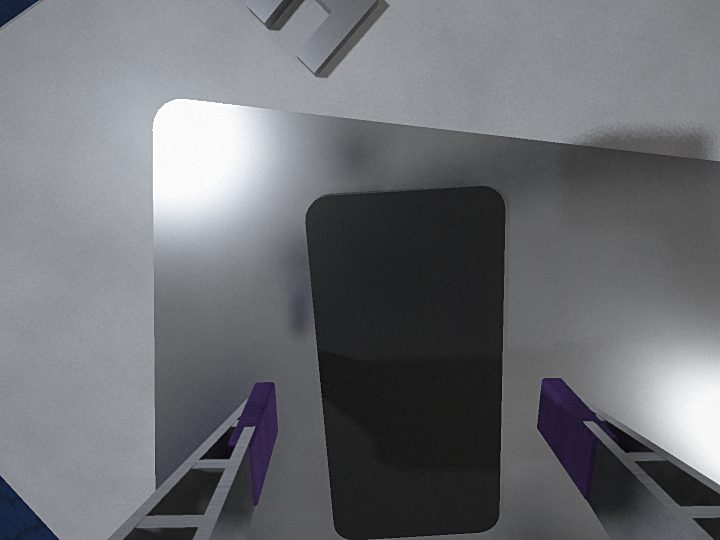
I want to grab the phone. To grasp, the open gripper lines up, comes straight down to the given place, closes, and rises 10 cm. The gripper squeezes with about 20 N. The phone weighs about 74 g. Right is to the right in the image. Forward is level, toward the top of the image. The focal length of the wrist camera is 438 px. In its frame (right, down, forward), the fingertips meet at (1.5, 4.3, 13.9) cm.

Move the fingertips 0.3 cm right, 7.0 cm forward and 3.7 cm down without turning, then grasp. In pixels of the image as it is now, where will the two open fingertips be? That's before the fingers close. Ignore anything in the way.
(294, 175) and (525, 173)

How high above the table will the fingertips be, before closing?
0.3 cm

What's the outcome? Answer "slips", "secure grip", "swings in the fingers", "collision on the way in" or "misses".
slips
